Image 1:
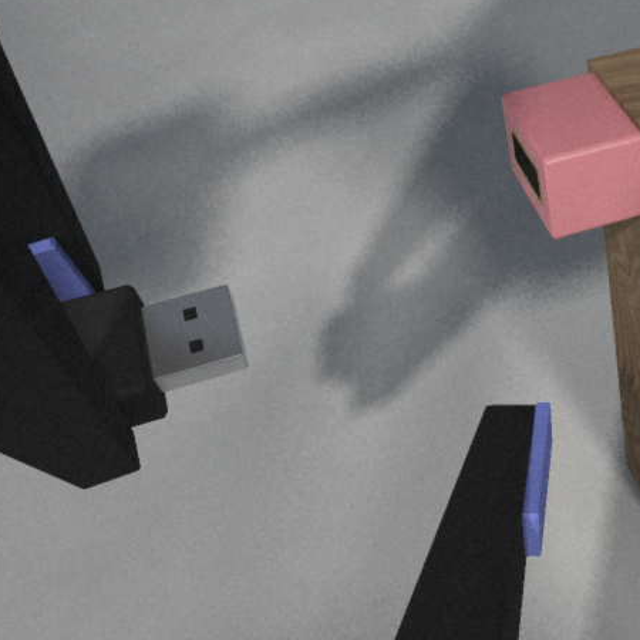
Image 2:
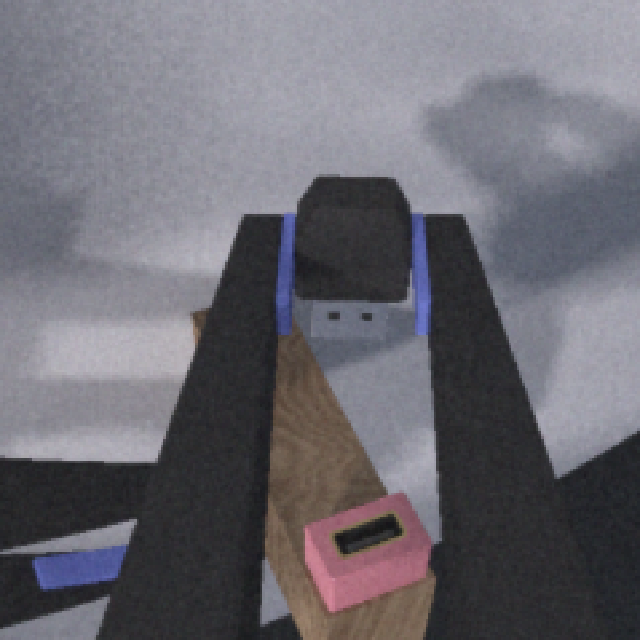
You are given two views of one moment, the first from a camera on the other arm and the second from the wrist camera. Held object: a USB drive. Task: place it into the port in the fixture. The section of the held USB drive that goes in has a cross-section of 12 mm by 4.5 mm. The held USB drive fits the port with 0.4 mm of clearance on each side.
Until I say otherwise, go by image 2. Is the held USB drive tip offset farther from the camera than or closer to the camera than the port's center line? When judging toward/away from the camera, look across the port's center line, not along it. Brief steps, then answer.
Image 2: tip at [349, 329], port at [368, 534]
Image 1: tip at [238, 325], port at [526, 165]
Let g be the gap along the axis, d the offset away from image 2's camera, and s the offset to the right in image 2
s ≈ -5.2 mm
In image 2 it looks 33.7 mm out along the axis: 0.48 g + 0.87 d + 0.02 s = 33.7
In image 1 it looks 45.5 mm out along the axis: 0.98 g + 0.16 d + 0.1 s = 45.5
Solving: g = 44.6 mm, d = 14.2 mm
=> farther
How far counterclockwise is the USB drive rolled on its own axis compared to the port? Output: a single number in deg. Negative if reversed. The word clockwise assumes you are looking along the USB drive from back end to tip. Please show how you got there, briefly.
Across its tip, its midline runs from [312, 328] to [385, 330]
Matched to the port, that would run from [315, 339] to [382, 319]
So it's rolled about 24° clockwise
=> -24
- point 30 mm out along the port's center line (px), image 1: [318, 219]
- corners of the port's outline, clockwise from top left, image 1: [511, 129], [537, 171], [541, 202], [515, 159]
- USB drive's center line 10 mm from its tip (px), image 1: [165, 345]
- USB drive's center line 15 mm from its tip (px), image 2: [352, 265]
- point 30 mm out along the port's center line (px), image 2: [374, 449]
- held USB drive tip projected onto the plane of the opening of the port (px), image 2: [344, 473]
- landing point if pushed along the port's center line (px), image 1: [534, 242]
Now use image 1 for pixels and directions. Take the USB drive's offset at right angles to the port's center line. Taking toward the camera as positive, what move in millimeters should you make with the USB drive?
9.7 mm
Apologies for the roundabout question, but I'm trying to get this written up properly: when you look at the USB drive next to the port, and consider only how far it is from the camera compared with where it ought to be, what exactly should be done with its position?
Move it closer to the camera
